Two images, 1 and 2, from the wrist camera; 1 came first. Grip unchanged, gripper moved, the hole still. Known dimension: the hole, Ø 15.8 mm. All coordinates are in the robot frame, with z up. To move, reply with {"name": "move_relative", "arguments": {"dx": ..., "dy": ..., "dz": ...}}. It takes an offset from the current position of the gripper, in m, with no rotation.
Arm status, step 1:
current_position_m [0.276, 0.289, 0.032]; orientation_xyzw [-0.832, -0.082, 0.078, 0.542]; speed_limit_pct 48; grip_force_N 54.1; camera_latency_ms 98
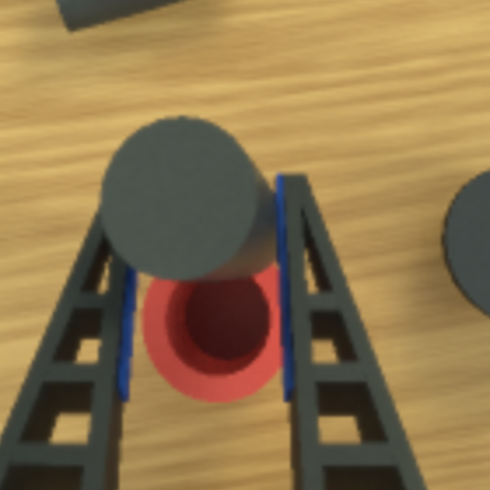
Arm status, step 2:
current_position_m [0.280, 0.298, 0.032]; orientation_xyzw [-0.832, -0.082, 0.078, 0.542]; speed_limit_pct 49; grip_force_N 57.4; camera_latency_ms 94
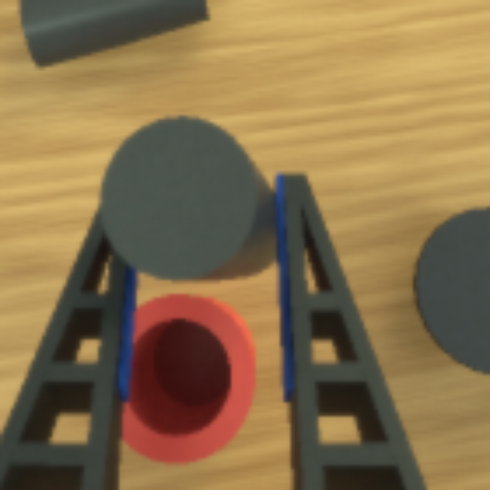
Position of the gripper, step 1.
[0.276, 0.289, 0.032]
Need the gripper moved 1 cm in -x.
{"name": "move_relative", "arguments": {"dx": -0.010, "dy": 0.000, "dz": 0.000}}
